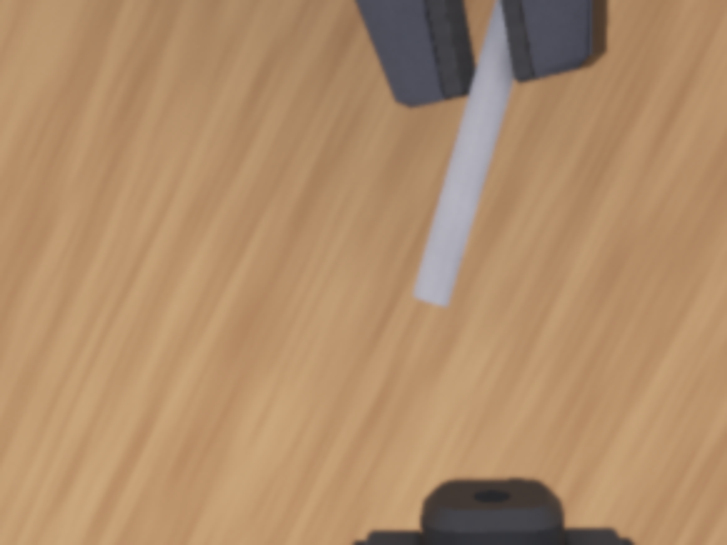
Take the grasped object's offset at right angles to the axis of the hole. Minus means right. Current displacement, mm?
7.1 mm
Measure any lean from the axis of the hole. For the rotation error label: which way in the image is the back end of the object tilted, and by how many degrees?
Right, 18°
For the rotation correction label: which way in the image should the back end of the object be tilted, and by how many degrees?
Left, 18°
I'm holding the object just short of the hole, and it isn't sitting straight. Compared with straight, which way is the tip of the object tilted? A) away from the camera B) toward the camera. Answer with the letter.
B
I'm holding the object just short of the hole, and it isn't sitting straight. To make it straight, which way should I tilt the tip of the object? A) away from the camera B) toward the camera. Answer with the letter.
A
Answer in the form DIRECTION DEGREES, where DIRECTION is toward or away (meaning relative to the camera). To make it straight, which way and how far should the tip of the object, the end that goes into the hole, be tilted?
away 3
